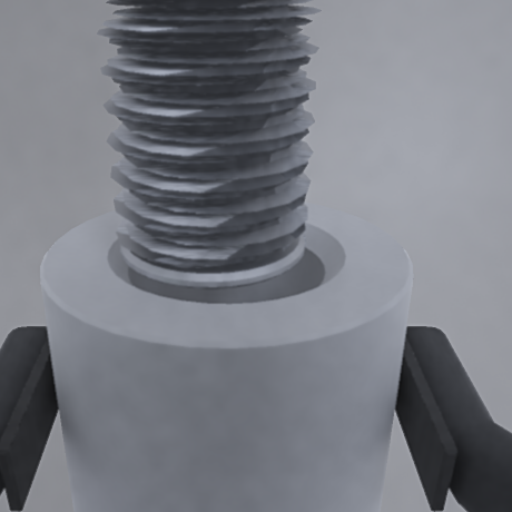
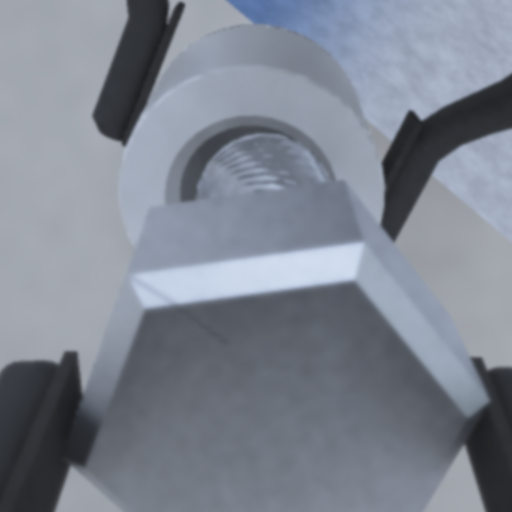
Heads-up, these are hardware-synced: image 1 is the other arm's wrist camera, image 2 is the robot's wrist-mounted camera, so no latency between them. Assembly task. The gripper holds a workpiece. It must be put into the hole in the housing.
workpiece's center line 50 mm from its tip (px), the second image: (272, 373)
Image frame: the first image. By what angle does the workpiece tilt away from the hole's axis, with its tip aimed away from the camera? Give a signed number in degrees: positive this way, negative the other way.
2
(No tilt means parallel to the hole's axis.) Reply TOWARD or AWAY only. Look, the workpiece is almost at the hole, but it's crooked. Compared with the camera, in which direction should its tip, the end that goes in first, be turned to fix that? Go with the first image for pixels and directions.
TOWARD
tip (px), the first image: (213, 248)
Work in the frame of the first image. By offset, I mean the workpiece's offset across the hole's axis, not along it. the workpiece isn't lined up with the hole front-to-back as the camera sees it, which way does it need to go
back, away from the camera
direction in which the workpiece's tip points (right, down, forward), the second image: [-0.03, -0.44, 0.90]
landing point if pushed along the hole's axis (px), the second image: (265, 194)
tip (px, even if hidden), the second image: (265, 196)
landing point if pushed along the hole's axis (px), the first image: (213, 255)
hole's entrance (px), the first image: (226, 249)
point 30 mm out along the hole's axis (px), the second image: (245, 293)
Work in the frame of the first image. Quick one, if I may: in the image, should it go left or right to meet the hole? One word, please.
right
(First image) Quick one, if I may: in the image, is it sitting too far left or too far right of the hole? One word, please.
left
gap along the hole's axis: 0.8 mm
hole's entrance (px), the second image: (251, 200)
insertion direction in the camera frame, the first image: [0.00, 0.90, 0.43]
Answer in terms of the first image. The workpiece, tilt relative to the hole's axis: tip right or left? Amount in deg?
0°
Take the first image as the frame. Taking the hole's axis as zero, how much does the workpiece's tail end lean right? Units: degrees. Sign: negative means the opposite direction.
0
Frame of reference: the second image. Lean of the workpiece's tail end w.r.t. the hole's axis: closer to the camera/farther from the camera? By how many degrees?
closer, 2°
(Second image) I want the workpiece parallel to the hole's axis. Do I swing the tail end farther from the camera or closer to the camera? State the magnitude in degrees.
farther, 2°
